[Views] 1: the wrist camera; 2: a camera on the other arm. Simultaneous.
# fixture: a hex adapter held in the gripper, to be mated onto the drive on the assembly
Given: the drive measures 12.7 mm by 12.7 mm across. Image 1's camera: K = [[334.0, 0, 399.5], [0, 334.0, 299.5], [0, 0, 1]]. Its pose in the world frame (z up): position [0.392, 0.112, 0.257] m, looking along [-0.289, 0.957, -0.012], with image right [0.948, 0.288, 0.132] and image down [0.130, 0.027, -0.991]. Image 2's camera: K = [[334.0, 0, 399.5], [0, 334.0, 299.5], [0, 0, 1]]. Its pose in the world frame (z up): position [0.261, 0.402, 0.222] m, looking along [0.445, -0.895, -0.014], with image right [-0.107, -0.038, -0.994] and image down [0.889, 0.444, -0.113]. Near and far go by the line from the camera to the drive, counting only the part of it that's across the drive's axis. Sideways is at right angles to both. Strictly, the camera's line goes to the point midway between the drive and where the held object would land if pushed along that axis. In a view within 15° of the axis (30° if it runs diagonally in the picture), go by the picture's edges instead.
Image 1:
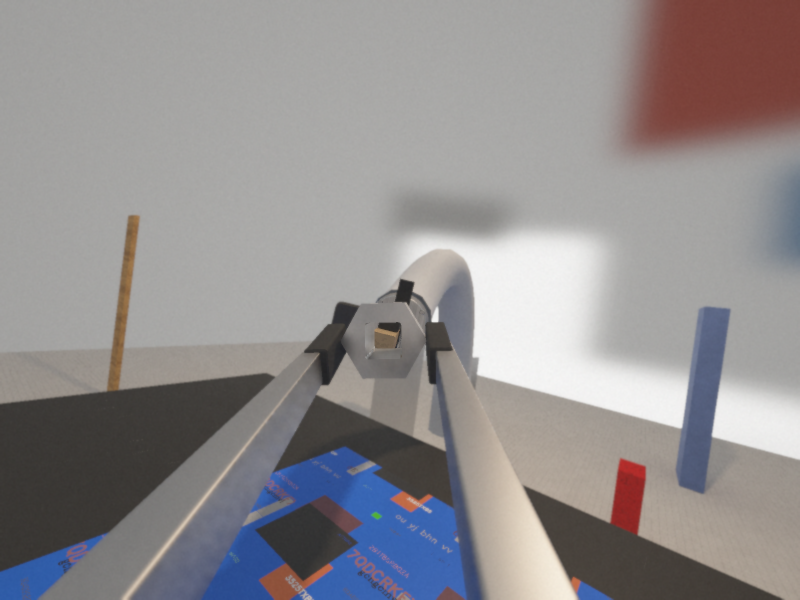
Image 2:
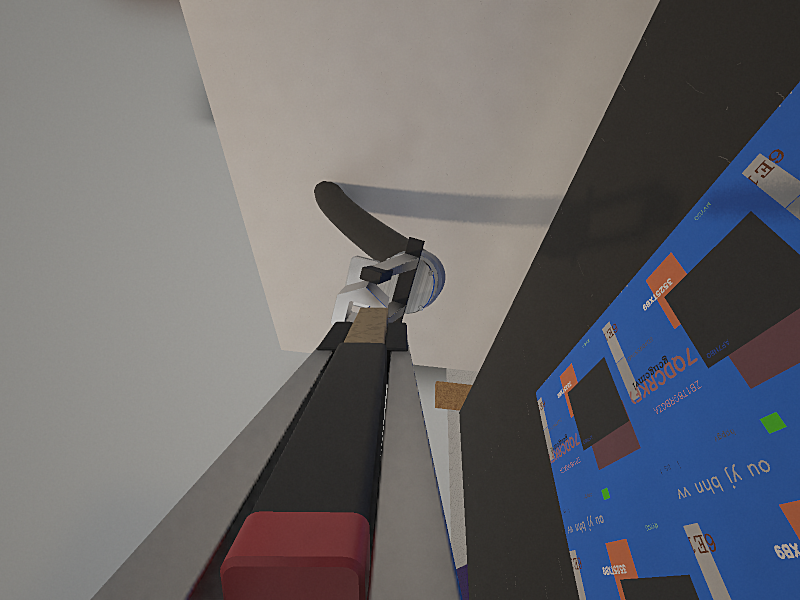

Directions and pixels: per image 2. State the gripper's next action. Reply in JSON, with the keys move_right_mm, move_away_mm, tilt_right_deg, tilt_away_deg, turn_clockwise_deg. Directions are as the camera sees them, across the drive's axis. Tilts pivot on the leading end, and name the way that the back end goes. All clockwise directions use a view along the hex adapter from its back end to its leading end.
{"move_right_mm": 7.9, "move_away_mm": -7.3, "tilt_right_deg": 0, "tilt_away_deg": 0, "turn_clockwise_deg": 15}
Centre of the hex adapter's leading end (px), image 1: (389, 333)
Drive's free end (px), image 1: (380, 345)
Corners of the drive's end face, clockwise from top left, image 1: (371, 330), (395, 336), (389, 360), (365, 354)
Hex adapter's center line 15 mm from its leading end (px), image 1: (386, 337)
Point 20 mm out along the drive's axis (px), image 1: (376, 351)
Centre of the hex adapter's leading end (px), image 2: (358, 315)
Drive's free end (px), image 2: (374, 321)
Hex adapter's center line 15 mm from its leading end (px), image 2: (361, 308)
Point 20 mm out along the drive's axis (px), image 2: (377, 310)
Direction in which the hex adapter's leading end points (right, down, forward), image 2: [0.00, 0.21, -0.98]
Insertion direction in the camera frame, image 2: [0.00, 0.21, -0.98]
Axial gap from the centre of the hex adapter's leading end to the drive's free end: 25 mm
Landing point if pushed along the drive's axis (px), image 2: (352, 330)
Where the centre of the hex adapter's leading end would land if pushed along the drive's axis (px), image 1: (393, 328)
